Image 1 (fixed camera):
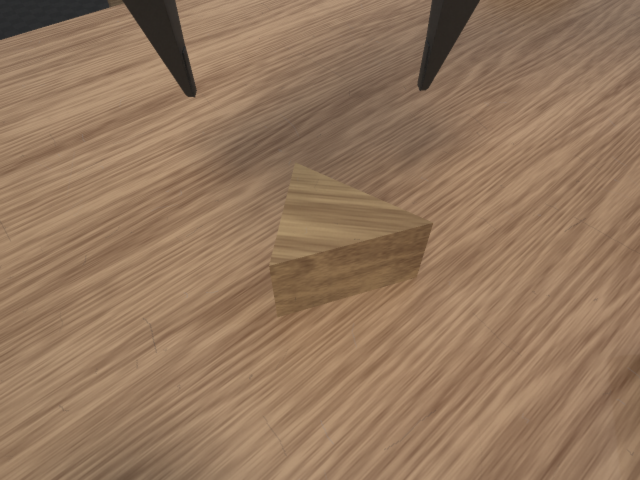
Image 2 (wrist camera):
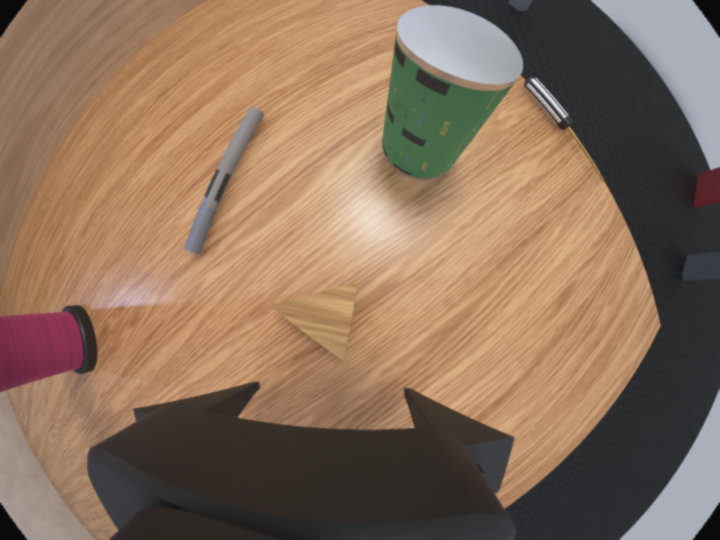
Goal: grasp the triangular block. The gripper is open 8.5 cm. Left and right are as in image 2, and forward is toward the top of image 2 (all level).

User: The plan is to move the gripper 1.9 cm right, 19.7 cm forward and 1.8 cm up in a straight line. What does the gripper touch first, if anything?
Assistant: The can
